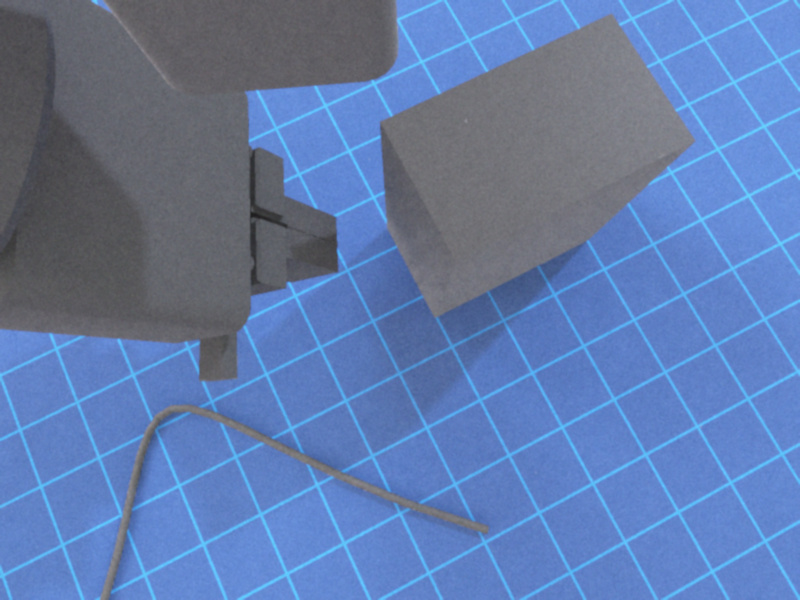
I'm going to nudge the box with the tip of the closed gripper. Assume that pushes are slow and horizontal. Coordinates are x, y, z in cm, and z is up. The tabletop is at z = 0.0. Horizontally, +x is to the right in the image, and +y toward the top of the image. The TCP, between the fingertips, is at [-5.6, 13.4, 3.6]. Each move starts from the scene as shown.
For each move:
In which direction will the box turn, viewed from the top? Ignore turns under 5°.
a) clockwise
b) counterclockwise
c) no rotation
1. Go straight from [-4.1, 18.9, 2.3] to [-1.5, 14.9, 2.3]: b
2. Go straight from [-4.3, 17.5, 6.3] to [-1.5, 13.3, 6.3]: b
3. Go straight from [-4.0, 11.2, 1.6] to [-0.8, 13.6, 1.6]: c
